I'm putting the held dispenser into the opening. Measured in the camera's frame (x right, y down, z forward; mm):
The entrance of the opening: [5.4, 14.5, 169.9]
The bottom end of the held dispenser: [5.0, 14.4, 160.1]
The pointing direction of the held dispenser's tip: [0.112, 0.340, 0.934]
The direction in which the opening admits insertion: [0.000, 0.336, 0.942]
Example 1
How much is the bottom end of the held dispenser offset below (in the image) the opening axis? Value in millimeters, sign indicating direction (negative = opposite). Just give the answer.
3.1
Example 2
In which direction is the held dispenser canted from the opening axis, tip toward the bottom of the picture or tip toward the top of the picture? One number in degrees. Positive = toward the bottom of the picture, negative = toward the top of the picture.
0
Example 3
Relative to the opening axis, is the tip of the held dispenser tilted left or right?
right
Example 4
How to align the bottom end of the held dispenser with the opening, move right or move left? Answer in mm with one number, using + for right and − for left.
0.5
